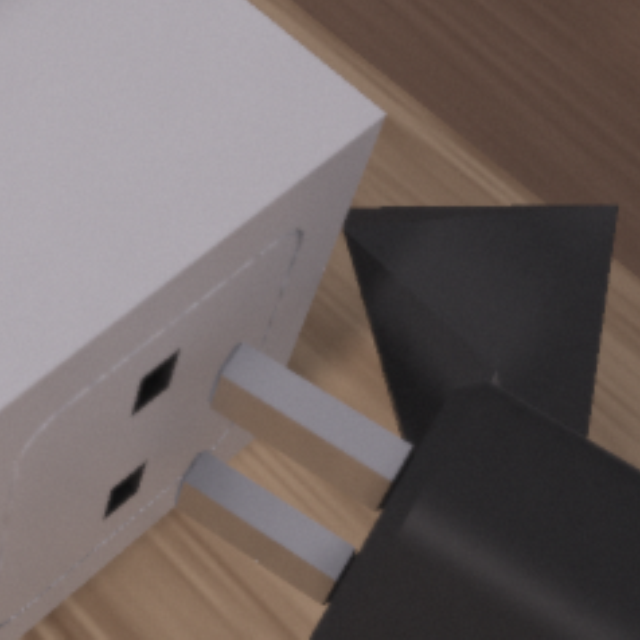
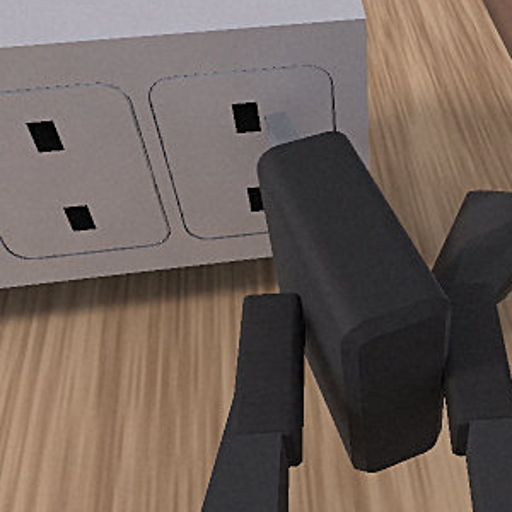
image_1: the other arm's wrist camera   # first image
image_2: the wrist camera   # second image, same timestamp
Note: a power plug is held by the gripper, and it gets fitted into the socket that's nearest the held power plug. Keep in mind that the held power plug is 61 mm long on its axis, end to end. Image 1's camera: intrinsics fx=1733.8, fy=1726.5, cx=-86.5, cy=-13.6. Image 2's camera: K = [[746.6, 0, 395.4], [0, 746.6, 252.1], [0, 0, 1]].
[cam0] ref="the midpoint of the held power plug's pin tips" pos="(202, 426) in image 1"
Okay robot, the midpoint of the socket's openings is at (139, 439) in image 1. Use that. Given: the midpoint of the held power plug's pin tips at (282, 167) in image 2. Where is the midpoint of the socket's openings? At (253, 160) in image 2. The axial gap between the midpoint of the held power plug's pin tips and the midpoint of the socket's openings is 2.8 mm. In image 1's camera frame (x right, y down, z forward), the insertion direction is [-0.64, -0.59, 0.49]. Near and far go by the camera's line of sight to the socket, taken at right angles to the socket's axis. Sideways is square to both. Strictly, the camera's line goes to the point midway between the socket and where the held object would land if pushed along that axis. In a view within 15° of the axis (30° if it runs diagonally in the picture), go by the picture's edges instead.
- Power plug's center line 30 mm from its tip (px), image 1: (499, 617)
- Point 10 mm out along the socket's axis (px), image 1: (216, 519)
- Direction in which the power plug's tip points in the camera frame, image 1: [-0.81, -0.47, 0.36]
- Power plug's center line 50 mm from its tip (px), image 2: (374, 349)
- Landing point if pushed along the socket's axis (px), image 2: (281, 158)
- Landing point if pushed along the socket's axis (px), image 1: (181, 405)
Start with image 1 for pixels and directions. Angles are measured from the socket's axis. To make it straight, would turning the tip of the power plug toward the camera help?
No
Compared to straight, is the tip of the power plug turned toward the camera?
Yes
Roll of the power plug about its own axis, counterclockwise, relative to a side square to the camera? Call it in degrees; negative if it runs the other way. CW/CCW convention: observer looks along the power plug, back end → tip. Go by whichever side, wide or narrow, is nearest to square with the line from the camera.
-27
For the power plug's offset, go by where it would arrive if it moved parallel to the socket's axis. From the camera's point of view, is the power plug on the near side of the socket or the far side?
The far side.
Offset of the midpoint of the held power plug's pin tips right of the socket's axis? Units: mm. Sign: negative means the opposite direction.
5
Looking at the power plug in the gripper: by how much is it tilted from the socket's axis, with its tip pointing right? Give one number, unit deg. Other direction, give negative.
-13
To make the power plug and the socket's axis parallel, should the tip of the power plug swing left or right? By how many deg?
Right, 13 deg
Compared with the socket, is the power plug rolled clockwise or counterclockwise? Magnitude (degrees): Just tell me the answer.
Counterclockwise, 1 deg
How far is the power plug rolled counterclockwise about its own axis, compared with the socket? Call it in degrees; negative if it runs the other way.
1
